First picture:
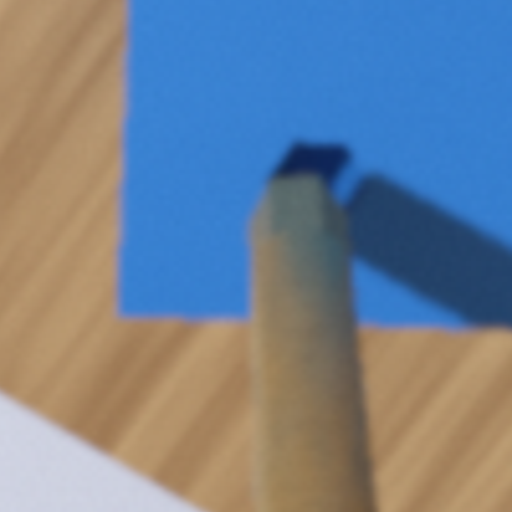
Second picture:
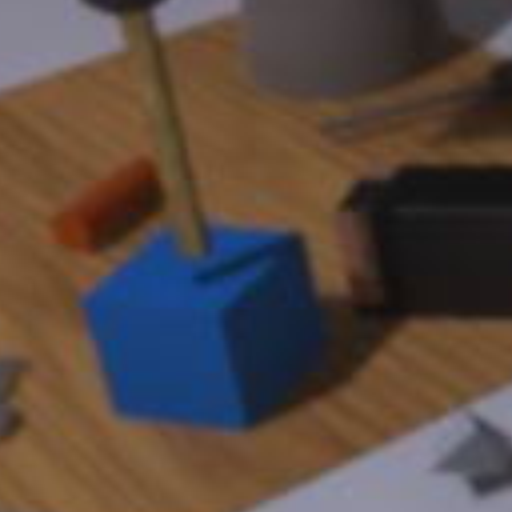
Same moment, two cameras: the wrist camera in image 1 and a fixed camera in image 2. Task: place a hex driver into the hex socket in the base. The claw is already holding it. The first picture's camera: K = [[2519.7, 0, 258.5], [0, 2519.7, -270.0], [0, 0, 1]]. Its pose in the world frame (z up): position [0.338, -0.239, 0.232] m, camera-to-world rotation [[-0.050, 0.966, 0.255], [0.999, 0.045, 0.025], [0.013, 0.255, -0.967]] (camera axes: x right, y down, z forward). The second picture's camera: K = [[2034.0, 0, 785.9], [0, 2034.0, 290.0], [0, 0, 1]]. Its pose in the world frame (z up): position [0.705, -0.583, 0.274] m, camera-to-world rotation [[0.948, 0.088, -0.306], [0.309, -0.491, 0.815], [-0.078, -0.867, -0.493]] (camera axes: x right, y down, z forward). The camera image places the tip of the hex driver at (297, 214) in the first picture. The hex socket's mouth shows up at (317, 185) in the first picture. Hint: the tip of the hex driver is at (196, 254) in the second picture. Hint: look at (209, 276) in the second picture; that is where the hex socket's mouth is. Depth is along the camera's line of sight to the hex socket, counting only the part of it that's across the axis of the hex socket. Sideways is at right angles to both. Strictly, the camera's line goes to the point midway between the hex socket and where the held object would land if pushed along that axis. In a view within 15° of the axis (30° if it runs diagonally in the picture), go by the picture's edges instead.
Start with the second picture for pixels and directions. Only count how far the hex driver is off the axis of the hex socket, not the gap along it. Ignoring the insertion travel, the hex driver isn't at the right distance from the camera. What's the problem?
It's too close to the camera.
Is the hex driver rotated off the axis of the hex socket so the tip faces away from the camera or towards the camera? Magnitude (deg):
0°
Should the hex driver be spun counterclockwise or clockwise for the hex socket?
Clockwise
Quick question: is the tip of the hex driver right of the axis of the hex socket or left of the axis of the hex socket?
left
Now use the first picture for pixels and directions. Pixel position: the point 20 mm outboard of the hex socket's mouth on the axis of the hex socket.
(327, 304)
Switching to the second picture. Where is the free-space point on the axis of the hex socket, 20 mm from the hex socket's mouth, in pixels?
(190, 202)
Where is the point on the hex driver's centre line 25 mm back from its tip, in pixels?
(172, 160)
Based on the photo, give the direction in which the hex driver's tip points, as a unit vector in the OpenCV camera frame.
[0.08, 0.87, 0.49]
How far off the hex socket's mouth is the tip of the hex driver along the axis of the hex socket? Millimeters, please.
7 mm
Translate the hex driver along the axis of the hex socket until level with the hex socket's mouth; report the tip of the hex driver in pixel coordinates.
(202, 279)
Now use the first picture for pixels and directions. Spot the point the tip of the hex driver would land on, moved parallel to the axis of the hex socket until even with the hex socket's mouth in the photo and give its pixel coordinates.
(295, 176)
